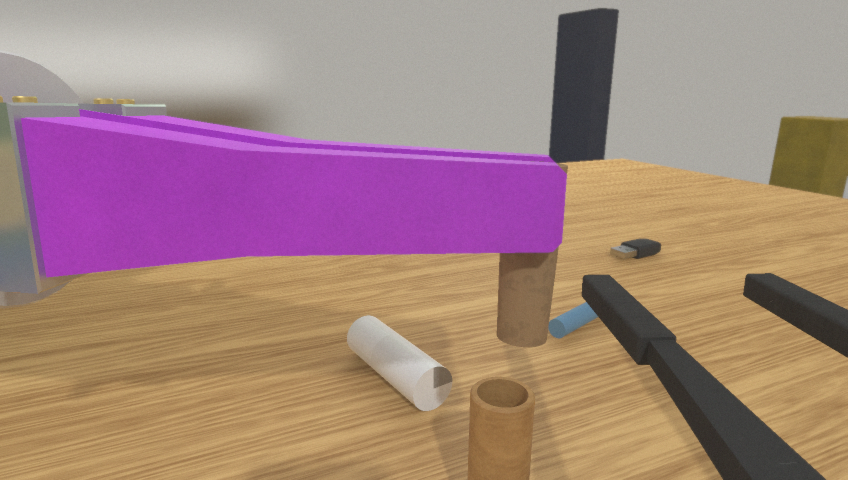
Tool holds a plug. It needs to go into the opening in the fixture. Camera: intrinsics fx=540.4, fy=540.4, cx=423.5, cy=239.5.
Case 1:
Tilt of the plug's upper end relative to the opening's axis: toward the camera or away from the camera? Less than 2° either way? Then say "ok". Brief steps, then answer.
Bottom at [521, 336]
10 mm back along its center line: [525, 293]
If it were straight, that would be at [524, 294]
The difference has a component of 1.0 px away from the camera
At about 1.76 px/mm, that's 1.0 / 1.76 = 0.6 mm
Its upper end leans asin(0.6 / 10) = 3° that way, so its bottom points toward the camera
=> away

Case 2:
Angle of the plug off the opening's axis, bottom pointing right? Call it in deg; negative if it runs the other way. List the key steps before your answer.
Bottom at [521, 336]
10 mm back along its center line: [525, 293]
If it were straight, that would be at [524, 294]
The difference has a component of 1.0 px right
At about 4.75 px/mm, that's 1.0 / 4.75 = 0.2 mm
Its upper end leans asin(0.2 / 10) = 1° that way, so its bottom points left
=> -1

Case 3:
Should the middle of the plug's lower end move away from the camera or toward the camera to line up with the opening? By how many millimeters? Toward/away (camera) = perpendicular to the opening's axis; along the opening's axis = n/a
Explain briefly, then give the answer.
Bottom at [521, 336], opening at [502, 392]
Gap along the axis ≈ 18.2 mm
Pushed straight in, it lands at [517, 408]
Its miss has a component of 14.4 px toward the camera
Scale that way ≈ 2.4 px/mm
Offset = 14.4 / 2.4 = 6.0 mm
=> 6.0 mm away

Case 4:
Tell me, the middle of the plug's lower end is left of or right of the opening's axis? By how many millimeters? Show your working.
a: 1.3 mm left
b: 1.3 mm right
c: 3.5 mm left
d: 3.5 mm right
Bottom at [521, 336], opening at [502, 392]
Gap along the axis ≈ 18.2 mm
Pushed straight in, it lands at [517, 408]
Its miss has a component of 15.4 px right
Scale that way ≈ 4.34 px/mm
Offset = 15.4 / 4.34 = 3.5 mm
=> d

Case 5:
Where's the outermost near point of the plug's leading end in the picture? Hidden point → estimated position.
[521, 347]

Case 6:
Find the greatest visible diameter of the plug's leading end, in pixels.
50

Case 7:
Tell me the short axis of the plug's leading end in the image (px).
19

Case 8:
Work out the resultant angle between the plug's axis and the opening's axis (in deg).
4
